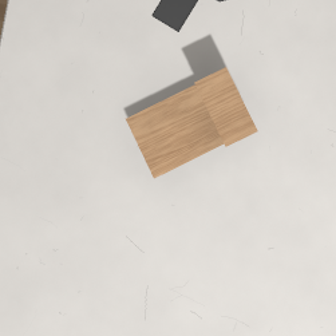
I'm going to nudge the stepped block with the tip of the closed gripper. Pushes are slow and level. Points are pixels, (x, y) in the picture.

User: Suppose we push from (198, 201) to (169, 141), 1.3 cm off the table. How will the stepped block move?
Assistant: It slides, and turns clockwise by about 35° (seen from above).
